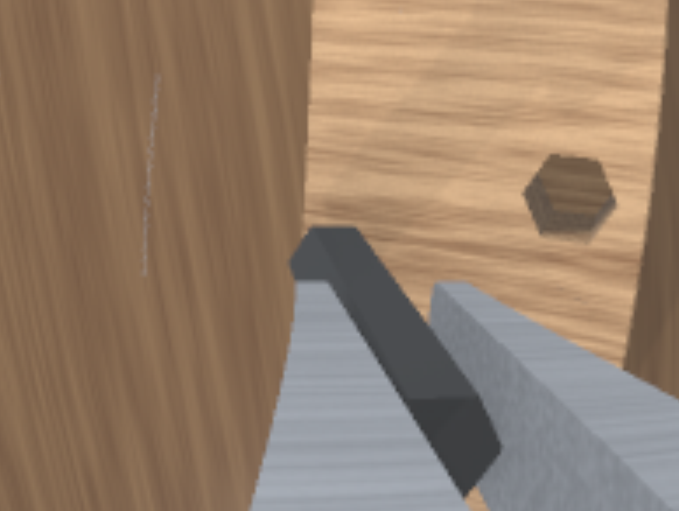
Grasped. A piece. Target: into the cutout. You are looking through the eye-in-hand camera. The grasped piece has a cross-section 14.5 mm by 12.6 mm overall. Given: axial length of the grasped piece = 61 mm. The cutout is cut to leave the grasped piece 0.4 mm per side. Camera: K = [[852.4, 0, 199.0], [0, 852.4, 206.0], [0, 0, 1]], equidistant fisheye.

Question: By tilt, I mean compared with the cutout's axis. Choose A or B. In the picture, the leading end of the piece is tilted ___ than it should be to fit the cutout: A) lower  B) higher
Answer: B

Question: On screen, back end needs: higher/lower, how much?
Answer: Higher, 2°

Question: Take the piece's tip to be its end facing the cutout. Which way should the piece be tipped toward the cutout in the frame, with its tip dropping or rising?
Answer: dropping

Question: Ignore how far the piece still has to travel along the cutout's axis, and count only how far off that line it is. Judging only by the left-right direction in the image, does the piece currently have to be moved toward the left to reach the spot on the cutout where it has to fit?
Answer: No

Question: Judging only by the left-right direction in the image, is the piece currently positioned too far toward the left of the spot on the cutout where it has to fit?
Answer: Yes

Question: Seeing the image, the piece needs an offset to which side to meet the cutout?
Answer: The right

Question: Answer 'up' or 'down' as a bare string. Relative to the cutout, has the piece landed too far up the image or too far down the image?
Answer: down

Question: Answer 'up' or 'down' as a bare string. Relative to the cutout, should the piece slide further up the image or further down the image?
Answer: up

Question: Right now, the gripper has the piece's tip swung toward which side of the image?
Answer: Left
